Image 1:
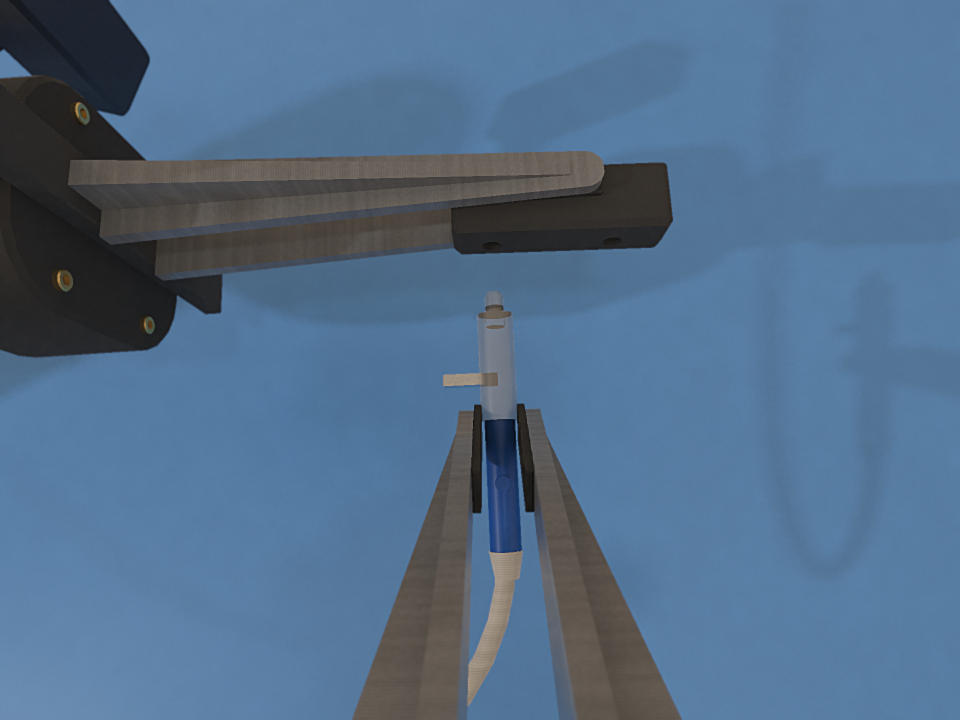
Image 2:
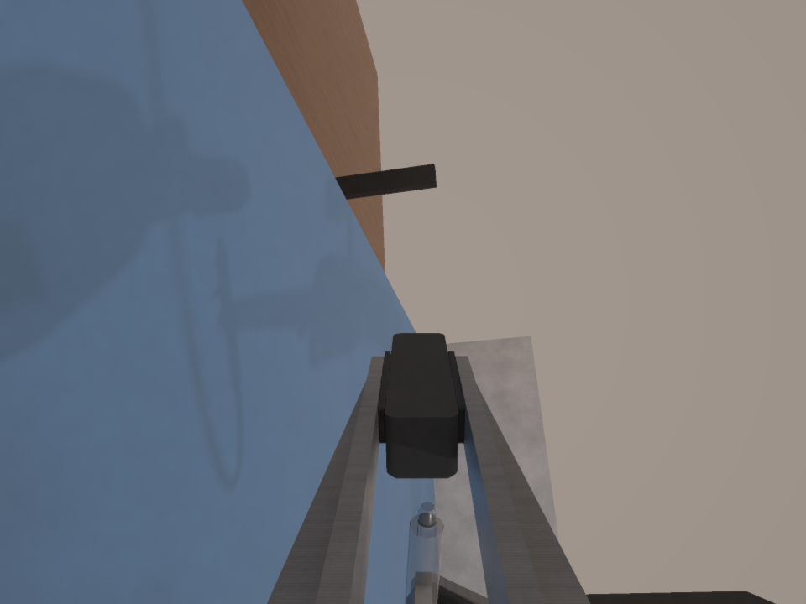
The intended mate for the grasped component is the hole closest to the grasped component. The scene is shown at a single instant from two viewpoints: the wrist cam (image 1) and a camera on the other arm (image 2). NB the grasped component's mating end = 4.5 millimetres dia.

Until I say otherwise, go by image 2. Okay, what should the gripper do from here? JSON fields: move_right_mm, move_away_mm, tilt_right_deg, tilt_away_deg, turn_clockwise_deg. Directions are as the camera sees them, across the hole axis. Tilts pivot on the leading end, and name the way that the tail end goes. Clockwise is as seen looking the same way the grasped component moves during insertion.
{"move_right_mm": -3.3, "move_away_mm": -0.1, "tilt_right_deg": 4, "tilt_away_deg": -1, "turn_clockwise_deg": 0}
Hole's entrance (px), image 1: (491, 246)
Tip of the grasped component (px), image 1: (493, 292)
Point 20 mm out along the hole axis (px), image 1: (494, 321)
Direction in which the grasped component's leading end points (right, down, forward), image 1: [-0.04, -0.98, 0.17]
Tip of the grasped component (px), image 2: (428, 506)
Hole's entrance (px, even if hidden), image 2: (414, 457)
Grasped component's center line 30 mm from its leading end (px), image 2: (420, 602)
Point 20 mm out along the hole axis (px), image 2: (414, 528)
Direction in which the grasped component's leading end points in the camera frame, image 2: [0.05, -0.96, -0.29]
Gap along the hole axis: 13.7 mm
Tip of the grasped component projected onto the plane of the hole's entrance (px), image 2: (428, 457)
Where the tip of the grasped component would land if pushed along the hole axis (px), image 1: (491, 240)
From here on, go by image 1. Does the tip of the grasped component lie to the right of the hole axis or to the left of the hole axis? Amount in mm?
Right, 0.1 mm
